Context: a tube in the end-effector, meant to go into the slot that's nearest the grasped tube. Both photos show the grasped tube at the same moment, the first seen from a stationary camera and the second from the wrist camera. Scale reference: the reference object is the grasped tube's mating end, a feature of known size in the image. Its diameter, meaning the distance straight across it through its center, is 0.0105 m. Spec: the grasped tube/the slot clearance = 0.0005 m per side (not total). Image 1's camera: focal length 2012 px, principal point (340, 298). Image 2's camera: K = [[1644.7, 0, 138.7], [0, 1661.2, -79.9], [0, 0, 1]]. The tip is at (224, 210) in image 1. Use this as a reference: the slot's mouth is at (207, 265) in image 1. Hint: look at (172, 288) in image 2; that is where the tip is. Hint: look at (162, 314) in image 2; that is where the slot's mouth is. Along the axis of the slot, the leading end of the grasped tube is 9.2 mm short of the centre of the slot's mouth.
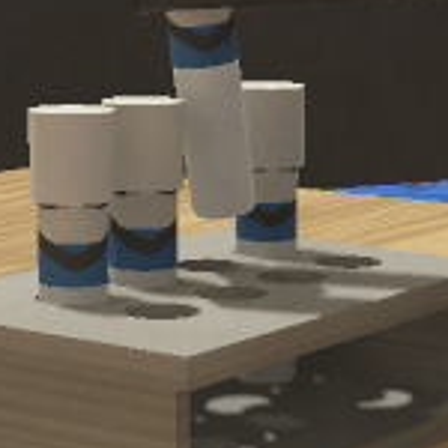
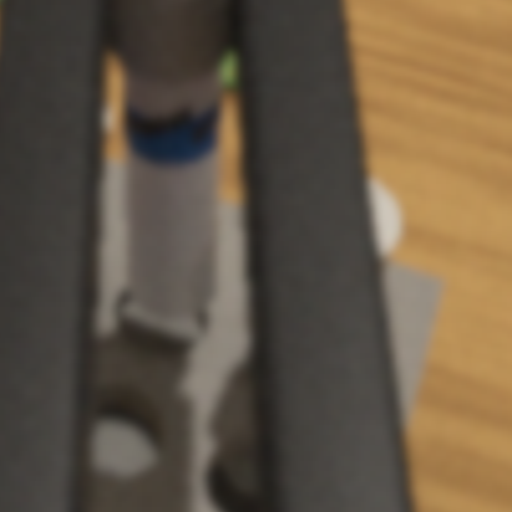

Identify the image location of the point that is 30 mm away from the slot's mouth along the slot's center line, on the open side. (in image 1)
(207, 82)
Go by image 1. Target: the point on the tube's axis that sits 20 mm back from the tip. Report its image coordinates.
(209, 91)
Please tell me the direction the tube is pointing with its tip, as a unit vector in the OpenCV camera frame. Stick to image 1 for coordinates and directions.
[0.11, 0.94, 0.31]
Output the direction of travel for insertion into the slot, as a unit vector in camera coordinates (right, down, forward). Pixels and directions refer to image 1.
[-0.01, 0.98, 0.20]
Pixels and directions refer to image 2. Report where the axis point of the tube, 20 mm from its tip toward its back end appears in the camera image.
(172, 164)
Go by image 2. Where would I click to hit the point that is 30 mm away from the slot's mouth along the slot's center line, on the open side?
(199, 151)
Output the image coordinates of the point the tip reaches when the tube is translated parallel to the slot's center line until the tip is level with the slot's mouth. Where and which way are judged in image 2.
(162, 335)
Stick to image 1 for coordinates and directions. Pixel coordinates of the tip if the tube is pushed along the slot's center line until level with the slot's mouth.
(224, 266)
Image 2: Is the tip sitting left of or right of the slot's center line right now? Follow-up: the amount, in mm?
0.6 mm right
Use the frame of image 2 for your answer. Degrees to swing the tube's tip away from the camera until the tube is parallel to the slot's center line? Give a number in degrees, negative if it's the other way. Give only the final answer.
3
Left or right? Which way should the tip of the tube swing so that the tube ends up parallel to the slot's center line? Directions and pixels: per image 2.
Left
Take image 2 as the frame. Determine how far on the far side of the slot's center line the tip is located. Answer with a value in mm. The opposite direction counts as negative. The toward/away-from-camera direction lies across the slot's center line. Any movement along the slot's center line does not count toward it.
-2.9
